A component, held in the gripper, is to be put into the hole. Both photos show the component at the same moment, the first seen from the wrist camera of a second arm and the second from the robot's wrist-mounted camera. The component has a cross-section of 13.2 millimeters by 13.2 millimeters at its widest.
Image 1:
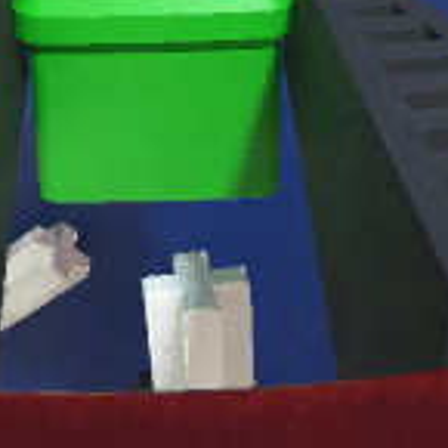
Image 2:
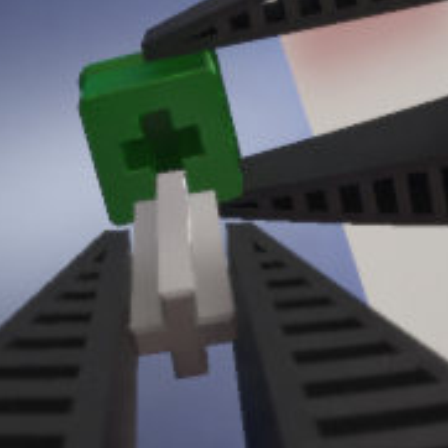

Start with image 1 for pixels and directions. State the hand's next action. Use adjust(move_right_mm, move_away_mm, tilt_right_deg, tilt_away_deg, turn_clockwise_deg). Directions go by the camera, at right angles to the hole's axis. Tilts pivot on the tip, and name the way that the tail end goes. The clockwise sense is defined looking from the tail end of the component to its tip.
adjust(-4.2, 1.2, -3, -1, -5)
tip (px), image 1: [195, 279]
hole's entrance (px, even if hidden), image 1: [158, 143]
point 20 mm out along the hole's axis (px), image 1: [162, 271]
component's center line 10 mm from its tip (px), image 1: [199, 335]
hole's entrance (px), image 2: [161, 149]
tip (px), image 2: [176, 207]
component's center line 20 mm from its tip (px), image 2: [179, 261]
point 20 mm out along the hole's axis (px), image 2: [163, 185]
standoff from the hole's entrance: 20.6 mm
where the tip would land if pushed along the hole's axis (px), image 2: [173, 168]
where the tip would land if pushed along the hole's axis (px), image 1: [193, 147]
